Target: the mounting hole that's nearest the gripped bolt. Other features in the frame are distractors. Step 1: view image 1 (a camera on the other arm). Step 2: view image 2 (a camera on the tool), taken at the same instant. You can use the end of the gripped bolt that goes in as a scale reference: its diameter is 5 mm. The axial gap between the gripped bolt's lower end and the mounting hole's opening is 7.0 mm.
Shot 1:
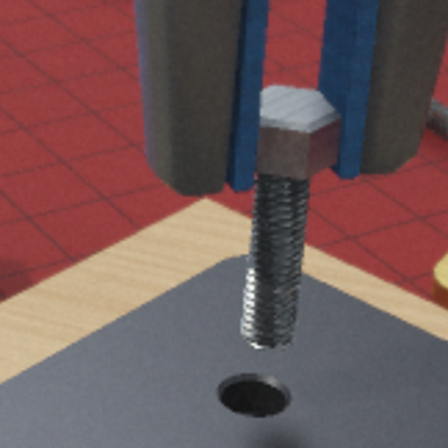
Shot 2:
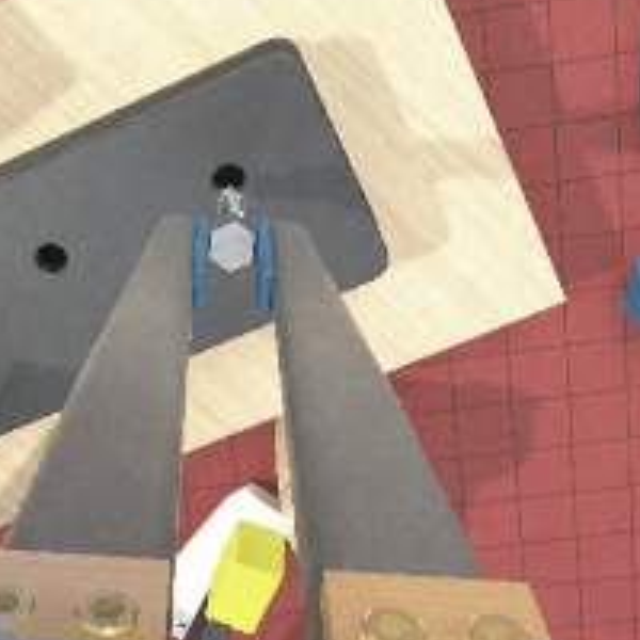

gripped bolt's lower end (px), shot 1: (268, 337)
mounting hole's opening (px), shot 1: (254, 394)
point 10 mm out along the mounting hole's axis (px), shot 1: (261, 303)
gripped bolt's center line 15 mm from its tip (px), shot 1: (281, 192)
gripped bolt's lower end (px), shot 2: (230, 199)
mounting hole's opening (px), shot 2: (229, 180)
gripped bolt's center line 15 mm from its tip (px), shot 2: (231, 229)
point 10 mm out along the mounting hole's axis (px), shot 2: (229, 198)
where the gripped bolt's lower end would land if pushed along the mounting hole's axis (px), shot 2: (230, 186)
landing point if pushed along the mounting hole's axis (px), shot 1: (262, 401)
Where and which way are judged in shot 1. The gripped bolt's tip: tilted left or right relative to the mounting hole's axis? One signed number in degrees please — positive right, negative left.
0
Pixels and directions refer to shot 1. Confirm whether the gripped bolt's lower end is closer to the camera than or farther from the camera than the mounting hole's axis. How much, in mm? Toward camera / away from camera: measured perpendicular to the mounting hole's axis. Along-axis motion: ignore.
1 mm closer
